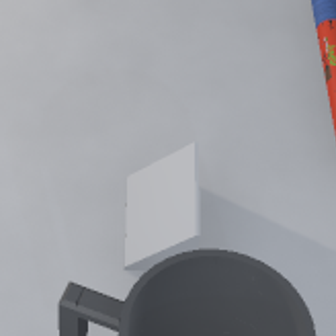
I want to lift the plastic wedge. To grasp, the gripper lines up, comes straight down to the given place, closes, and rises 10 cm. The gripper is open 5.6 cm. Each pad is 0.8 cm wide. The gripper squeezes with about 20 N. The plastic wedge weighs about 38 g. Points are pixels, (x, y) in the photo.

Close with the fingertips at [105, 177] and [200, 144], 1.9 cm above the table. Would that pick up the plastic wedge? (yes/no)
no
